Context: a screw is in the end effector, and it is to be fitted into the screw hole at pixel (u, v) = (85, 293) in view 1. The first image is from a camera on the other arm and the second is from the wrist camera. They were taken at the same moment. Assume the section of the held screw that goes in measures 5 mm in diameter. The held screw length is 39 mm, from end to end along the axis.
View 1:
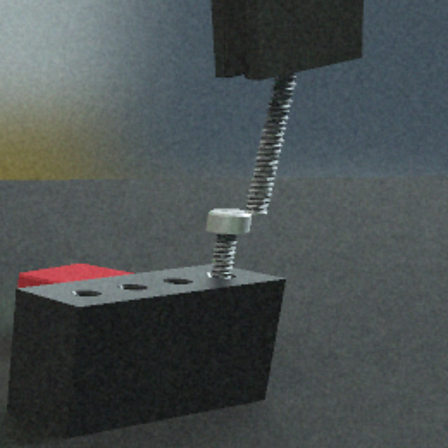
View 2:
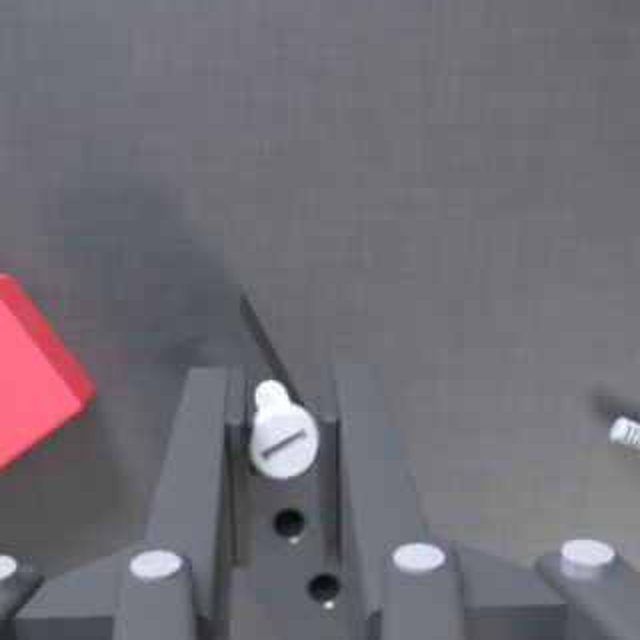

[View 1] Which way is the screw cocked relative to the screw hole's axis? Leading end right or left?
left
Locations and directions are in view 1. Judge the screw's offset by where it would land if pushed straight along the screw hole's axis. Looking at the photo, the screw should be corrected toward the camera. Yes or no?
Yes
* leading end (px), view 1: [255, 213]
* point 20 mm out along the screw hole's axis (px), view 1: [95, 201]
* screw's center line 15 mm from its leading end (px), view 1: [270, 144]
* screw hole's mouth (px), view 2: [324, 590]
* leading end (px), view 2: [270, 396]
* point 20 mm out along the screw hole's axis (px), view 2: [329, 632]
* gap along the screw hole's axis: 15.8 mm
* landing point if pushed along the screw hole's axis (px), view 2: [270, 377]
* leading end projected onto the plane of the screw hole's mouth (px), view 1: [244, 283]
